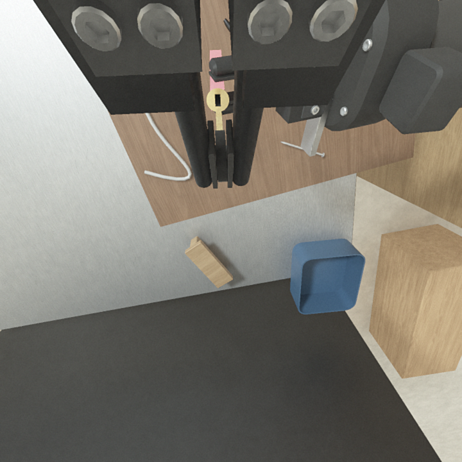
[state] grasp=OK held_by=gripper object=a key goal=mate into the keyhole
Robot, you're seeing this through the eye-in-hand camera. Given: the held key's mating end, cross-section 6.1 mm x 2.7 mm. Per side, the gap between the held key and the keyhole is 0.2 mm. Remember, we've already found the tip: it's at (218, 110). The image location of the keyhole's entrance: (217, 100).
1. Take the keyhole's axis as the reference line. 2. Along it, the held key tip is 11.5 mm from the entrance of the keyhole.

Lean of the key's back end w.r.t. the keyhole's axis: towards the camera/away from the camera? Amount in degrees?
2.1° towards
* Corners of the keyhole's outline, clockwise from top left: (214, 94), (220, 93), (220, 106), (215, 106)
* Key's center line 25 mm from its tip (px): (220, 136)
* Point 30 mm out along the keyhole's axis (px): (219, 130)
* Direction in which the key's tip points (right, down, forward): [-0.04, -0.77, 0.64]
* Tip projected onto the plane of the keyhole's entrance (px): (218, 100)
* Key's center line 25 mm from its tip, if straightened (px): (219, 138)
